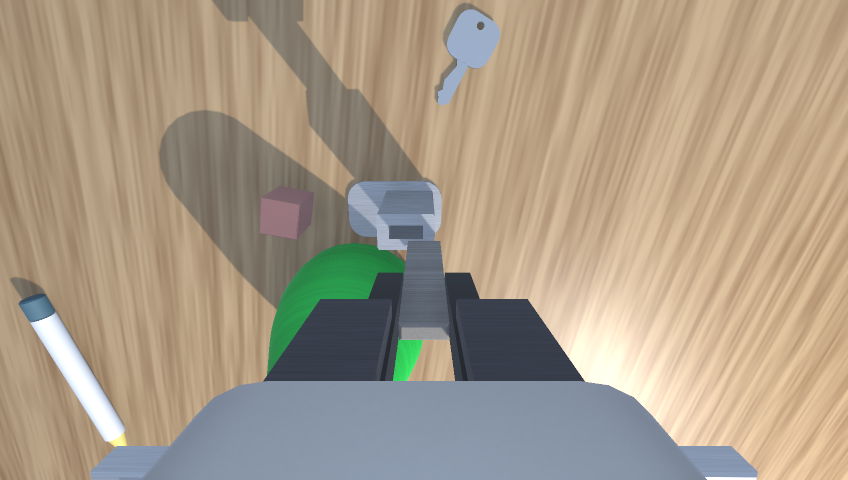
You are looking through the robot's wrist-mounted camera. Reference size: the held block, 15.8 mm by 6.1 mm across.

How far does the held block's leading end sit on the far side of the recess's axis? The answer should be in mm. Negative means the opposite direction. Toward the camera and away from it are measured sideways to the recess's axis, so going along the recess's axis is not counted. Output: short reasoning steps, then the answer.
Leading end at (424, 246), recess at (405, 232)
Gap along the axis ≈ 1.8 mm
Pushed straight in, it lands at (424, 244)
Its miss has a component of 11.2 px to the far side
Scale that way ≈ 1.89 px/mm
Offset = 11.2 / 1.89 = 5.9 mm
Final answer: 5.9
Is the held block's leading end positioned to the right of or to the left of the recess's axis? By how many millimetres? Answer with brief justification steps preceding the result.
Leading end at (424, 246), recess at (405, 232)
Gap along the axis ≈ 1.8 mm
Pushed straight in, it lands at (424, 244)
Its miss has a component of 19.0 px right
Scale that way ≈ 2.02 px/mm
Offset = 19.0 / 2.02 = 9.4 mm
Final answer: 9.4 mm right
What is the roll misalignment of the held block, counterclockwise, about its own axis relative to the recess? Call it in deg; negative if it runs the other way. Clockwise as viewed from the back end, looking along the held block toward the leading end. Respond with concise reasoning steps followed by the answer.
Across its leading end, its midline runs from (409, 246) to (438, 246)
Matched to the recess, that would run from (409, 246) to (438, 246)
So it's rolled about 0°
Final answer: 0
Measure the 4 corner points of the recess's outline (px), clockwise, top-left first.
(388, 225), (422, 225), (422, 239), (389, 239)
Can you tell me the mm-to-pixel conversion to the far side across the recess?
1.9
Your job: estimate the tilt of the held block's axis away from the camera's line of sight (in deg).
22
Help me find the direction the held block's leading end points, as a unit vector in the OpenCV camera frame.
[0.00, -0.35, 0.94]
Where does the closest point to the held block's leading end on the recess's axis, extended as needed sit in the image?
(405, 233)
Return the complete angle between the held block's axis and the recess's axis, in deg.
0
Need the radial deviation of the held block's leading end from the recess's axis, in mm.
11.1
